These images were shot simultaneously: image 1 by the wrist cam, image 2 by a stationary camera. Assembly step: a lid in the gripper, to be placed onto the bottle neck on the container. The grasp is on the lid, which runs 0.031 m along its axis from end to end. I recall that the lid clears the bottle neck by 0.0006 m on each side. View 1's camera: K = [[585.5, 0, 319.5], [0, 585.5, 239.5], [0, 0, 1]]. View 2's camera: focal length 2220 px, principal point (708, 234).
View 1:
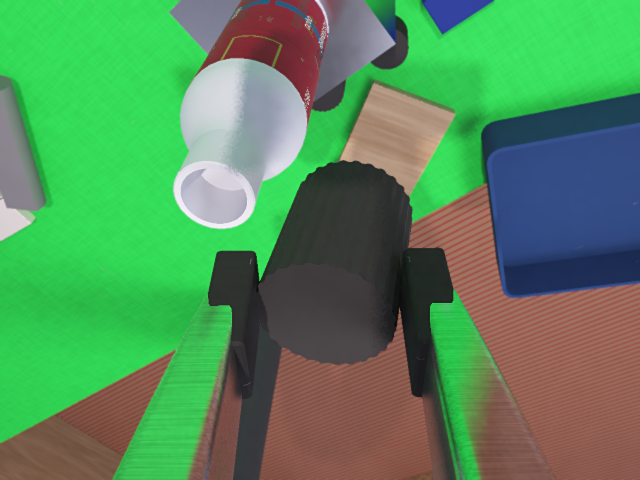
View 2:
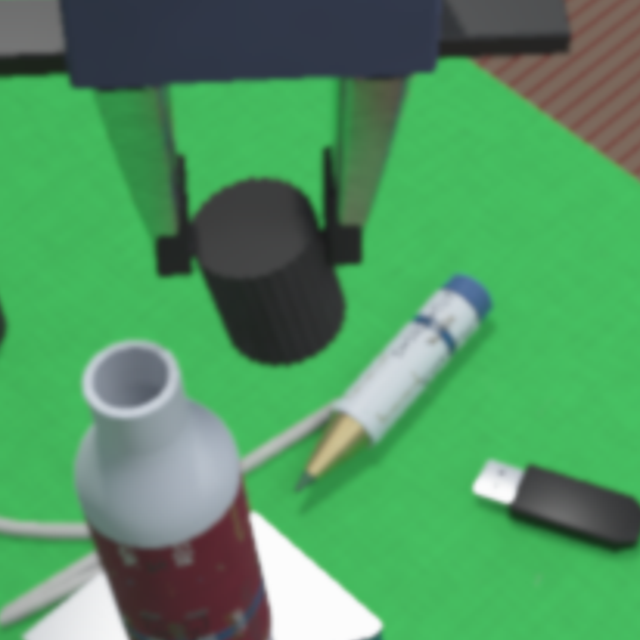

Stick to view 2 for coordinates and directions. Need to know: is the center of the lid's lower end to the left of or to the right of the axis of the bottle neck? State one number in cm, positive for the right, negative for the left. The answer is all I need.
+3.29

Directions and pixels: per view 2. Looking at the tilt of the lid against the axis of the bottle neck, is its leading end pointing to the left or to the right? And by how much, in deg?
6.4° right

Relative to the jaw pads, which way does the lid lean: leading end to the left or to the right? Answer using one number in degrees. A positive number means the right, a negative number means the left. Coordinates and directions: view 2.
+11.7

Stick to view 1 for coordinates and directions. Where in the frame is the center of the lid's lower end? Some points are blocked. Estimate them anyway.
(353, 211)

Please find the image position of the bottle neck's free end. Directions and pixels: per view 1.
(213, 197)

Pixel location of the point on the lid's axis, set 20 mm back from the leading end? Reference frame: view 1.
(335, 275)

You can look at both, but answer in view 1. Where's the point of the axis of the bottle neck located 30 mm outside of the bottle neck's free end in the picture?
(177, 288)

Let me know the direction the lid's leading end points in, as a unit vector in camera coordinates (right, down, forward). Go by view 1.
[0.21, -0.63, 0.75]

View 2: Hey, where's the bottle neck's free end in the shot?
(130, 377)

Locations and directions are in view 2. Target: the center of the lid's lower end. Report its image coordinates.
(286, 317)

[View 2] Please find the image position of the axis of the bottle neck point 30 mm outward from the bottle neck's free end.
(105, 289)

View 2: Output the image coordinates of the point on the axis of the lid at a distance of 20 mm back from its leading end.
(264, 259)

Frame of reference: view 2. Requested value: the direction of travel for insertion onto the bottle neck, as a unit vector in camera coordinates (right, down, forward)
[-0.04, 0.62, 0.78]

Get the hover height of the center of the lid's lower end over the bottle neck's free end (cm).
0.86

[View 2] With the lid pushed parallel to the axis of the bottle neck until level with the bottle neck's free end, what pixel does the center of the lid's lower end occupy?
(291, 341)

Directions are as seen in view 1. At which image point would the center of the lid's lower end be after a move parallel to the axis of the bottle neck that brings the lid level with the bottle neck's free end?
(355, 187)

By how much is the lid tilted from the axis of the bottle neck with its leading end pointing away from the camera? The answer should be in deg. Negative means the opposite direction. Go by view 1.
-1.8

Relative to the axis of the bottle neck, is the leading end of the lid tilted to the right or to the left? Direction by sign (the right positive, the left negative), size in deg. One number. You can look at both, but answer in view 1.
+6.2
